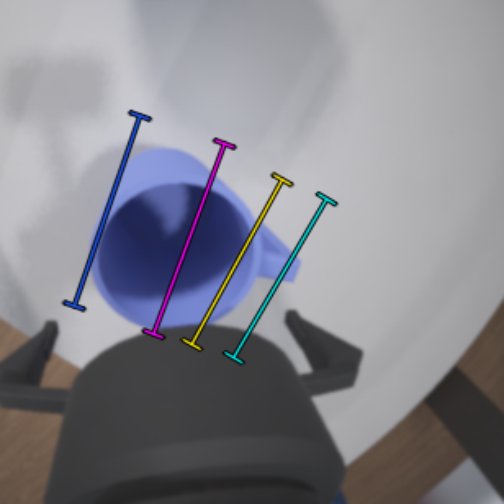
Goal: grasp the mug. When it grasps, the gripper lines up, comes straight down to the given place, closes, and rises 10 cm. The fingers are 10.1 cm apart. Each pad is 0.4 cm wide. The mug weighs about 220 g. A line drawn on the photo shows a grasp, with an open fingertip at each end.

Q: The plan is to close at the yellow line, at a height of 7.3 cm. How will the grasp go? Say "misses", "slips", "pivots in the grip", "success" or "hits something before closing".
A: success
